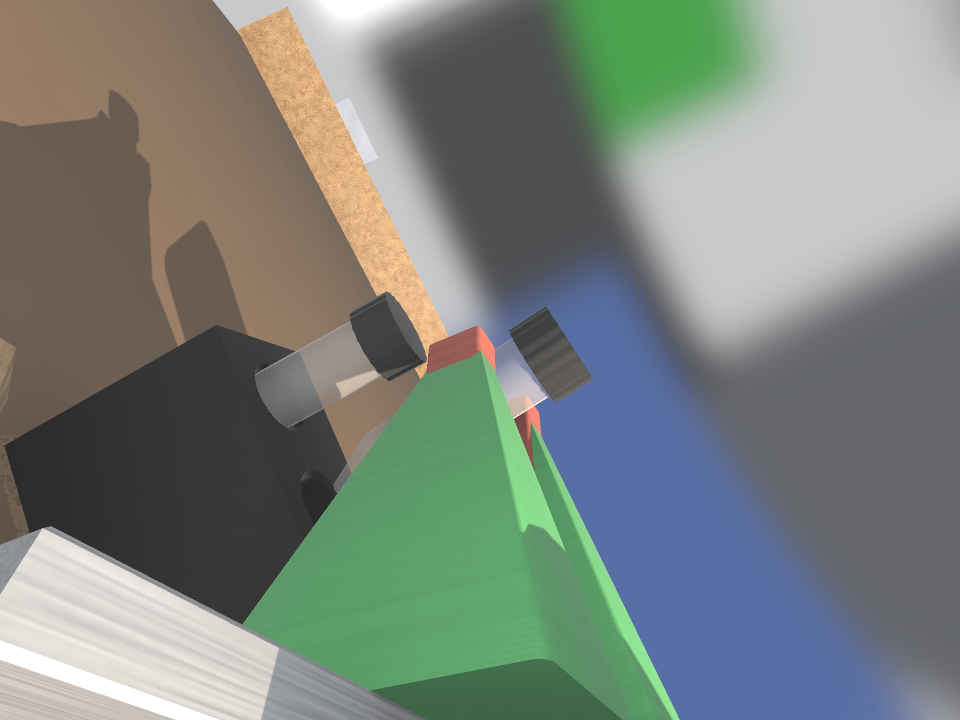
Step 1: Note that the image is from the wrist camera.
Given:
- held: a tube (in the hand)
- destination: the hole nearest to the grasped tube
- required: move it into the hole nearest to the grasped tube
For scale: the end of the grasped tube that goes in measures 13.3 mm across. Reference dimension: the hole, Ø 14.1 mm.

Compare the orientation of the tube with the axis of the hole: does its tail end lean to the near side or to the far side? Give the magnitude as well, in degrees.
4 deg to the near side

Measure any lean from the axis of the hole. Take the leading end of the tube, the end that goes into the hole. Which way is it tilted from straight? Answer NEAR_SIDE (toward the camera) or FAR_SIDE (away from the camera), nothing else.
FAR_SIDE

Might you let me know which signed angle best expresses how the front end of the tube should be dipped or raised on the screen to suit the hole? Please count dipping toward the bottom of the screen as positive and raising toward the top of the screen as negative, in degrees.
-5°

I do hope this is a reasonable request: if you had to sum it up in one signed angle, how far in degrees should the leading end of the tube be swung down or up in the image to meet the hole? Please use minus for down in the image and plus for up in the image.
+5°

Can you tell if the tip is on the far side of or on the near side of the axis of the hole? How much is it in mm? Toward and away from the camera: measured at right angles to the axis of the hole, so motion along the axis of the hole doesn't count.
2 mm to the far side

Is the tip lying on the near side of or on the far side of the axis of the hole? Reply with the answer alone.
far side

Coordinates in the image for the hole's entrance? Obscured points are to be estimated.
x=325, y=505

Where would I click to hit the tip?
x=338, y=490

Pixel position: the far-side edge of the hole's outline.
x=338, y=498

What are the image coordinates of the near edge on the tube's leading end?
x=335, y=491

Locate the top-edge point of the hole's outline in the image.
x=310, y=474

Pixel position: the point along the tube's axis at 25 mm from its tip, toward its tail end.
x=439, y=425

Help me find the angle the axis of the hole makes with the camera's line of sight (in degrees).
65

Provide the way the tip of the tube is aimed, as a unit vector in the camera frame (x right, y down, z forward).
[-0.83, 0.54, 0.14]

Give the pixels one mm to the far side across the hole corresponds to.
2.2

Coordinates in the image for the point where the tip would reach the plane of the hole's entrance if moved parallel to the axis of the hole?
x=325, y=497

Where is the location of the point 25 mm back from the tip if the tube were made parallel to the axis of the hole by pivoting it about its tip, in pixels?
x=445, y=433
